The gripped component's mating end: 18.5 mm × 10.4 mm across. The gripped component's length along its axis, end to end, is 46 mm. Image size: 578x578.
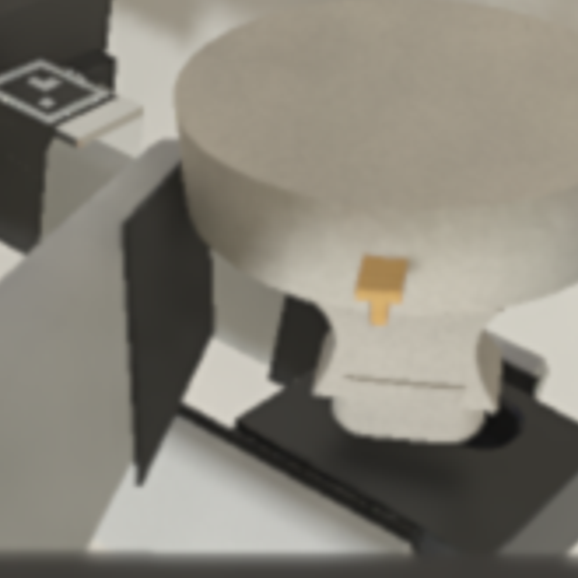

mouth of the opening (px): (449, 402)
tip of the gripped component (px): (408, 407)
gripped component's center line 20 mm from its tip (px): (409, 287)
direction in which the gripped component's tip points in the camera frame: [0.00, 0.77, 0.64]
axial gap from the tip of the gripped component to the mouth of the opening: 4.5 mm
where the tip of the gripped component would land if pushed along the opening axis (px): (404, 436)

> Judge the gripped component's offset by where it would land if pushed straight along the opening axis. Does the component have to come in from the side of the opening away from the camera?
No

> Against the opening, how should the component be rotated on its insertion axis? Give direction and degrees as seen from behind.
Clockwise 30°

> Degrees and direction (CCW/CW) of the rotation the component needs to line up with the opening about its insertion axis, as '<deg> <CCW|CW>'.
30 CW

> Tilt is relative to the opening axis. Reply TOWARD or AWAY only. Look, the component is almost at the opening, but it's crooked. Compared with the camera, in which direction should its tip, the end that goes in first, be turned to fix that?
TOWARD

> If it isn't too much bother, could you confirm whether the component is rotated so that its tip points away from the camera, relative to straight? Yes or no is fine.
Yes

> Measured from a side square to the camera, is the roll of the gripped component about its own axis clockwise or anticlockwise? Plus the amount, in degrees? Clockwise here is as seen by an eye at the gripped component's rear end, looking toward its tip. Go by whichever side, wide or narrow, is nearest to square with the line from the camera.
7° clockwise

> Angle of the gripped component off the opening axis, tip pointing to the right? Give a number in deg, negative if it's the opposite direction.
6

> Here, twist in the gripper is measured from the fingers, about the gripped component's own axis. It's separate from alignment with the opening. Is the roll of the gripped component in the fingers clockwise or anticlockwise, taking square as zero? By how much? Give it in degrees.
7° clockwise
